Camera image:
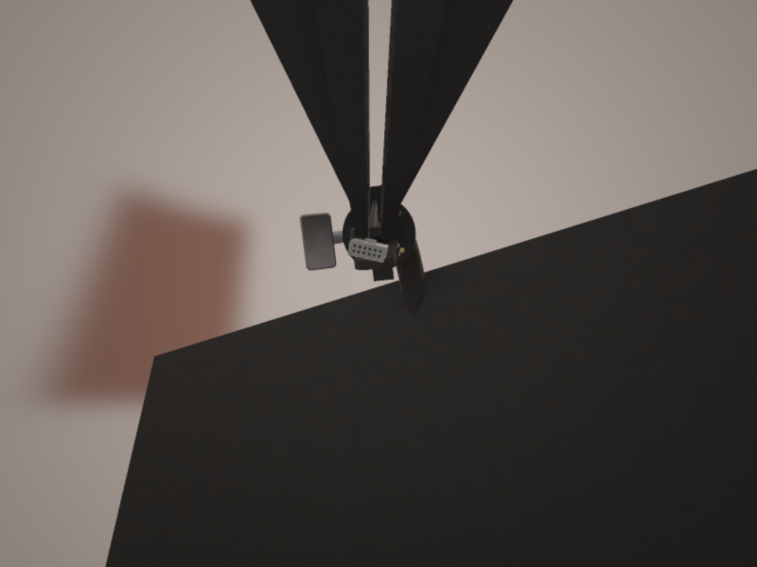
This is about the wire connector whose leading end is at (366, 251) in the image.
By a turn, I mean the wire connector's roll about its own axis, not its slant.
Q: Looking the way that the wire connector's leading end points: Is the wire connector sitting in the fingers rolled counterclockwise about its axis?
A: yes
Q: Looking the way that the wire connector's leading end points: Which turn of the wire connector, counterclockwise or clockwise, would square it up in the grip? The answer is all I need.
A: clockwise
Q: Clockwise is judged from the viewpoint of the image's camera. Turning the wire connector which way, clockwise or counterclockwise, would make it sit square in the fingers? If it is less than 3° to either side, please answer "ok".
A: counterclockwise
